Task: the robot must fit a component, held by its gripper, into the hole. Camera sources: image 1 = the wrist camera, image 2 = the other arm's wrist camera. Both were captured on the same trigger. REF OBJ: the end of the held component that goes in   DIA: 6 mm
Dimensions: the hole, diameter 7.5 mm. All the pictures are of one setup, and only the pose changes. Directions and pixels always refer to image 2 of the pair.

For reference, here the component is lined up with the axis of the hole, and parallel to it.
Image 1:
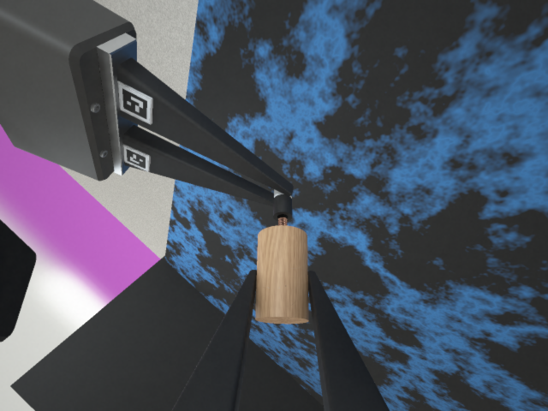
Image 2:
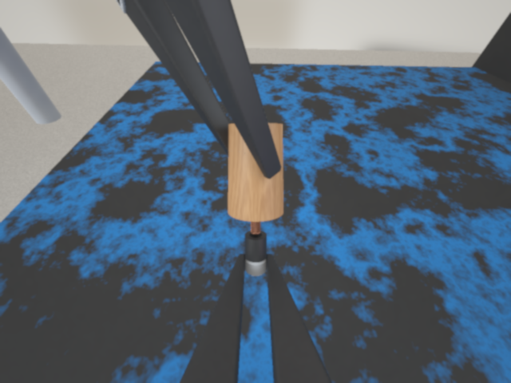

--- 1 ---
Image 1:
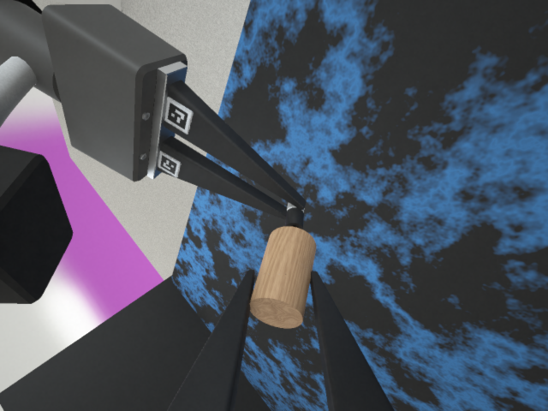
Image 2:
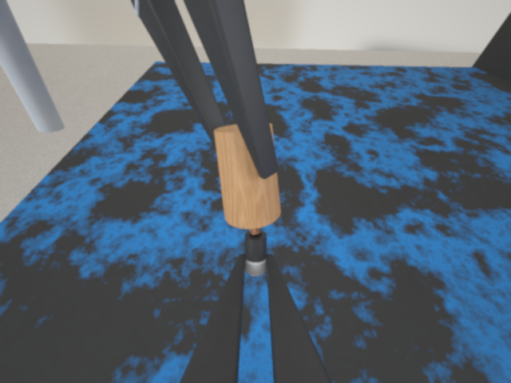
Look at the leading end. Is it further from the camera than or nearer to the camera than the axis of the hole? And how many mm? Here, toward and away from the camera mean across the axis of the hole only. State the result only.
1.2 mm further
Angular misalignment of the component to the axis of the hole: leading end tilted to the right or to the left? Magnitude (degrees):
5 deg right
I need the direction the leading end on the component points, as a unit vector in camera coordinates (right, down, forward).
[0.09, 0.91, 0.40]

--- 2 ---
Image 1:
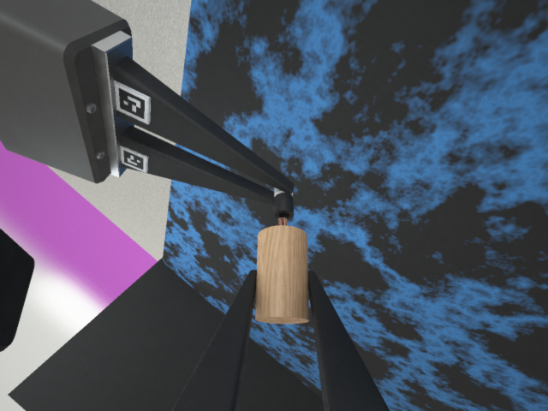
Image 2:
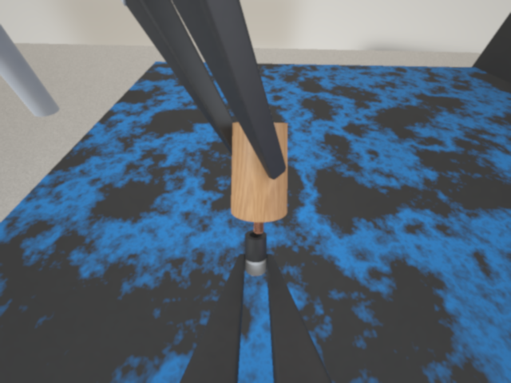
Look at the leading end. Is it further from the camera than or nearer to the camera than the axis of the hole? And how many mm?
0.3 mm nearer
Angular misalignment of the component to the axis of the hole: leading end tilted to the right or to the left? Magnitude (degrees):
0 deg
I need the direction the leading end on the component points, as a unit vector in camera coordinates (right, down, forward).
[-0.01, 0.96, 0.27]

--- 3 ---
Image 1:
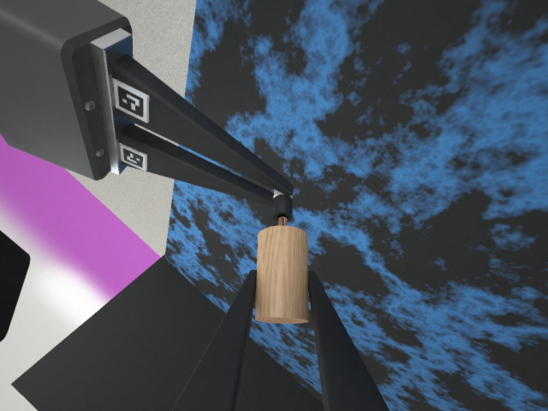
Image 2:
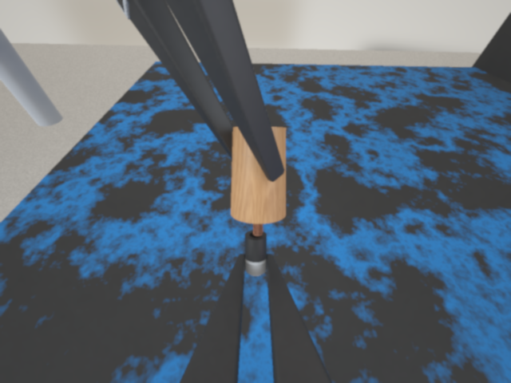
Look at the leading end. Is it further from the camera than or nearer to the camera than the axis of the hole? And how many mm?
0.8 mm further
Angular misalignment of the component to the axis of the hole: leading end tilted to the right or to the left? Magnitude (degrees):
1 deg left
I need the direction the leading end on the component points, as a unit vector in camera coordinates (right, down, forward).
[-0.01, 0.97, 0.24]

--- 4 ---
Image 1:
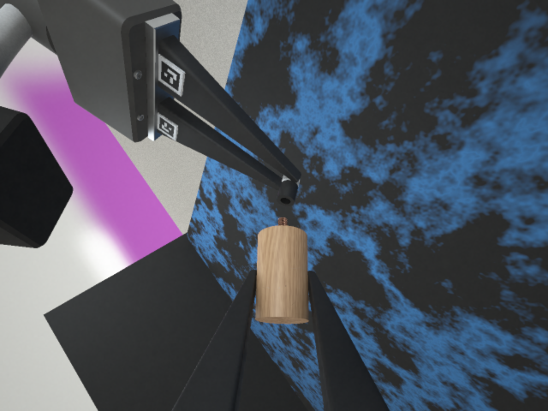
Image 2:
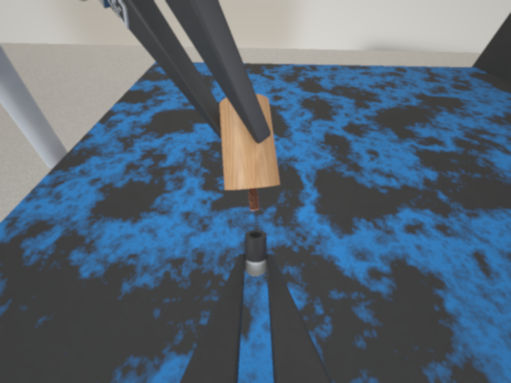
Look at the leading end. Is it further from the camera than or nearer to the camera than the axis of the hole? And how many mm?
1.3 mm further
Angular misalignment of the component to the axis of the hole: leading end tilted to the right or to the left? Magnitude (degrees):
5 deg right
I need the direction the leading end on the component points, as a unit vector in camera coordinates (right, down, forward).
[0.10, 0.99, 0.05]
